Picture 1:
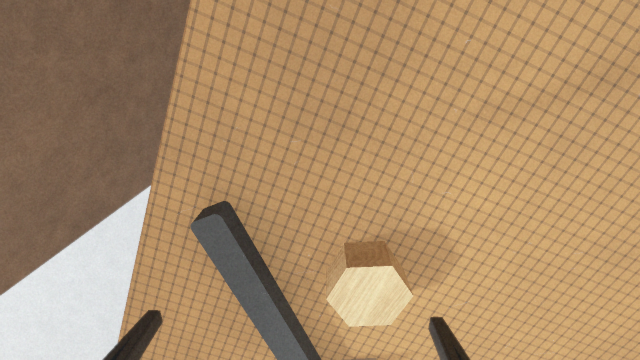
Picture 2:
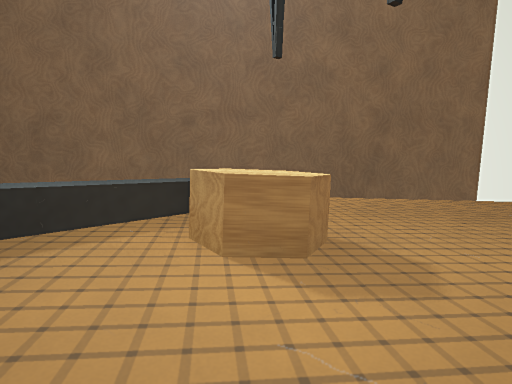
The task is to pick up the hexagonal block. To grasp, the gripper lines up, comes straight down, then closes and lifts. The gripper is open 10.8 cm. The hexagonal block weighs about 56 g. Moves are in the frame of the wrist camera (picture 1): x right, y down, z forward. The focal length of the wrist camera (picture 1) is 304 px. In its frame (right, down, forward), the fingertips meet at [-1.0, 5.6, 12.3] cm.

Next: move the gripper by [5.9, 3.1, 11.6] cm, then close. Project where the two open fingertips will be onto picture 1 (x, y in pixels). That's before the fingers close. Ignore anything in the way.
[312, 289] and [450, 292]

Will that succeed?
Yes.
